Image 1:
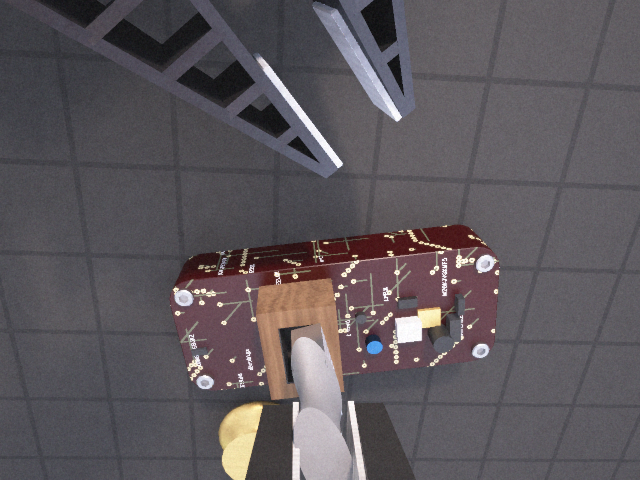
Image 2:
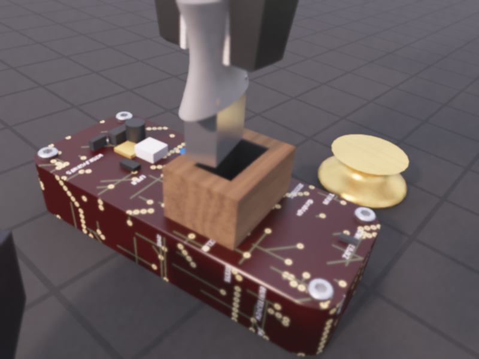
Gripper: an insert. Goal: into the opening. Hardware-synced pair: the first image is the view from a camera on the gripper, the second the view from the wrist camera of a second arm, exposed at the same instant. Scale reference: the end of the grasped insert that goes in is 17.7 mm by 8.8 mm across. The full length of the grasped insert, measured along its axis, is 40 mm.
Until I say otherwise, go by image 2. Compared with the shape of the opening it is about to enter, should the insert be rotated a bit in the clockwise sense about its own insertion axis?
Yes
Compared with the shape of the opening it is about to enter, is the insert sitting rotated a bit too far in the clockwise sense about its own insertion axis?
No
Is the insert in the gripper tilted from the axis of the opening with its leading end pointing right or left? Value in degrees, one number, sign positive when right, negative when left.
1
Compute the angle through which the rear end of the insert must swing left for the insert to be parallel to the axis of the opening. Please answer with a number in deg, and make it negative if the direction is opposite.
-1
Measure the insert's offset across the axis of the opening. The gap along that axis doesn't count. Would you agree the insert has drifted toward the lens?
Yes
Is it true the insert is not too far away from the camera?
Yes
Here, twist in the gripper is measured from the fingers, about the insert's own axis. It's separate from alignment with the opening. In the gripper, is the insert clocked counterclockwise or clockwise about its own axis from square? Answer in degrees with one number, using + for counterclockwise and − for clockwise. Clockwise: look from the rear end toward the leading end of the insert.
15
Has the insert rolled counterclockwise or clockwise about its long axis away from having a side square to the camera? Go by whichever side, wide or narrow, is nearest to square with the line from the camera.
clockwise
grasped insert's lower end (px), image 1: (313, 349)
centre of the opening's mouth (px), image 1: (302, 354)
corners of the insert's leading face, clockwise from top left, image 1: (291, 330), (319, 322), (333, 367), (307, 374)
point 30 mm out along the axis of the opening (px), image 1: (305, 431)
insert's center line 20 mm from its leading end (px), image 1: (318, 397)
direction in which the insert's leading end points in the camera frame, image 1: [-0.06, -0.40, 0.92]
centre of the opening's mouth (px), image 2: (233, 156)
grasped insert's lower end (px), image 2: (215, 148)
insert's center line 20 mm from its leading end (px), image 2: (217, 77)
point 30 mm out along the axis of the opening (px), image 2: (242, 48)
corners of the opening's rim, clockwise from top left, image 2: (195, 165), (235, 136), (268, 148), (230, 180)
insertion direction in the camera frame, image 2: [-0.08, 0.81, 0.58]
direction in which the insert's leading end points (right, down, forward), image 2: [-0.06, 0.82, 0.57]
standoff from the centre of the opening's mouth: 0.28 cm
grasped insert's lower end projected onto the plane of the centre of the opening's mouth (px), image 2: (214, 157)
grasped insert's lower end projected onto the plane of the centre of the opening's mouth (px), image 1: (312, 343)
